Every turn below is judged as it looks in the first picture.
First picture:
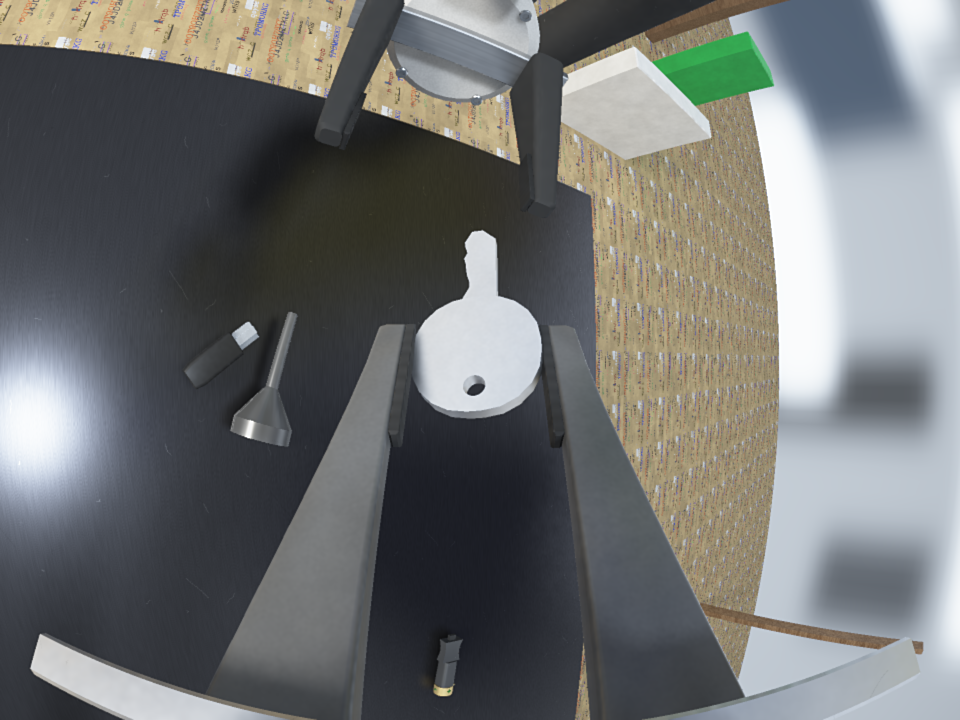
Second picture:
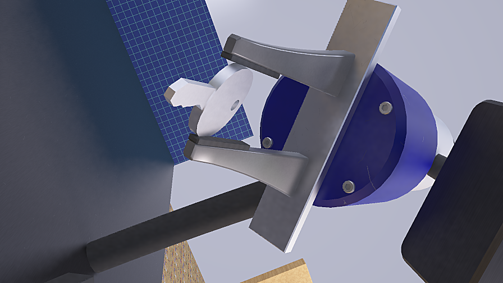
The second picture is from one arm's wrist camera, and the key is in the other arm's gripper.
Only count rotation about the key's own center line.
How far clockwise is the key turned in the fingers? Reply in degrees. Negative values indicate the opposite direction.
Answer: -12
